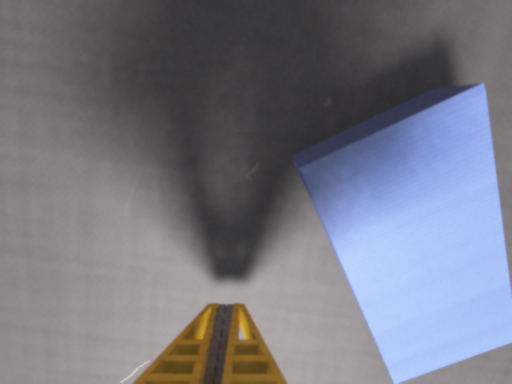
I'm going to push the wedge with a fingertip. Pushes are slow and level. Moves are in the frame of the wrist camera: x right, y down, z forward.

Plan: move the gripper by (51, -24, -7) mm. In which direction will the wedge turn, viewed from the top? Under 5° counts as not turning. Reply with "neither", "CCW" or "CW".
neither

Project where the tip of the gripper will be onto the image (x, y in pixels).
(396, 240)

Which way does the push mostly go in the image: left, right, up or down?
right

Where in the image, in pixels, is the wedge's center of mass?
(408, 231)

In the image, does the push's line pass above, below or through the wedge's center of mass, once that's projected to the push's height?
Through it

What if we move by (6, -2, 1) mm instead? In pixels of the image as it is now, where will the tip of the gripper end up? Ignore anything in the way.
(243, 304)
